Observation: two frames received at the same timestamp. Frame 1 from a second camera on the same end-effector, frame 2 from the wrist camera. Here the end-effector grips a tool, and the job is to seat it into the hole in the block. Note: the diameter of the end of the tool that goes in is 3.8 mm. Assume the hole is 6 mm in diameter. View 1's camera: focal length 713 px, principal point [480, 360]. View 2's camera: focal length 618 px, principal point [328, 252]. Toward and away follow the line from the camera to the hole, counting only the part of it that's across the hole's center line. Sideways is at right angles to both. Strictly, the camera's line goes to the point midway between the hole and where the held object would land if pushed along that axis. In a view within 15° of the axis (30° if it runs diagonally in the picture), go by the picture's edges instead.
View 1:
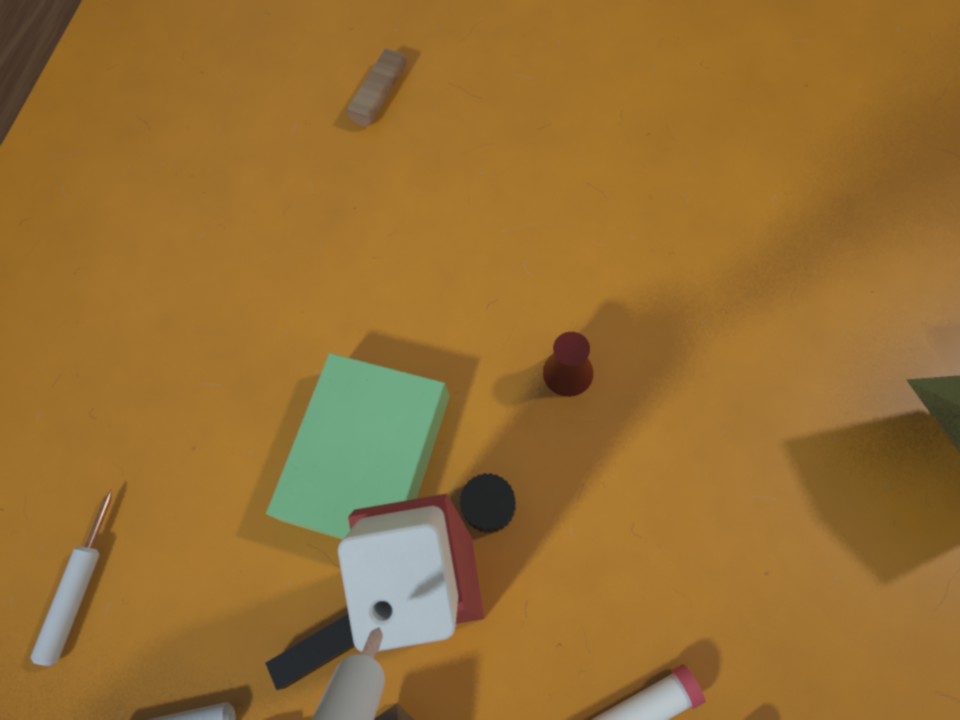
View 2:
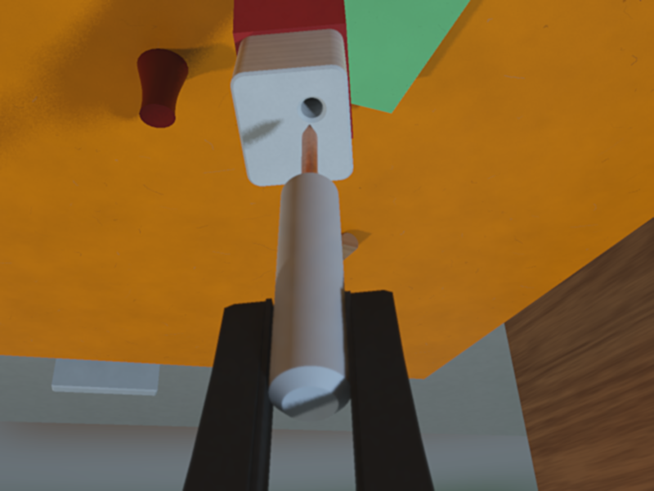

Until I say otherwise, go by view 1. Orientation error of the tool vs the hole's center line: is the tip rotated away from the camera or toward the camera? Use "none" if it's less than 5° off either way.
none
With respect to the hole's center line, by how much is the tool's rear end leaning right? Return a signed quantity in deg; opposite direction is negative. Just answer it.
0
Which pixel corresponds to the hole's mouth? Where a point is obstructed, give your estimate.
[382, 611]
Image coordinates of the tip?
[379, 628]
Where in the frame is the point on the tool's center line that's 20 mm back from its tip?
[367, 658]
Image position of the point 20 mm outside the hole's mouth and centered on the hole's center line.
[371, 638]
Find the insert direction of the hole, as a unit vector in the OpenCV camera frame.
[0.00, 0.00, 1.00]
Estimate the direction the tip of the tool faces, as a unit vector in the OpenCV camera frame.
[0.01, 0.00, 1.00]
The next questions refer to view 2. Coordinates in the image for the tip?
[309, 125]
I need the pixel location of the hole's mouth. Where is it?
[311, 109]
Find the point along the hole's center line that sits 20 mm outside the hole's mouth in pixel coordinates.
[312, 146]
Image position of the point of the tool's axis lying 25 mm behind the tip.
[309, 178]
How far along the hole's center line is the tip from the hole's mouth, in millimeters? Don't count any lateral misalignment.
10.6 mm
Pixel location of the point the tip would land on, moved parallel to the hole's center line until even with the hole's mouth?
[309, 106]
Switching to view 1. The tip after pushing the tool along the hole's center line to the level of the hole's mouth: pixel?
[384, 614]
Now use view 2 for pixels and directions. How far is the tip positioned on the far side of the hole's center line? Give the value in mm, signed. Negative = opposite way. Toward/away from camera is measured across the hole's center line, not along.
-0.8
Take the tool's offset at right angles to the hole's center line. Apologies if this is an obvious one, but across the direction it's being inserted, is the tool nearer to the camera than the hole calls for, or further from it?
nearer
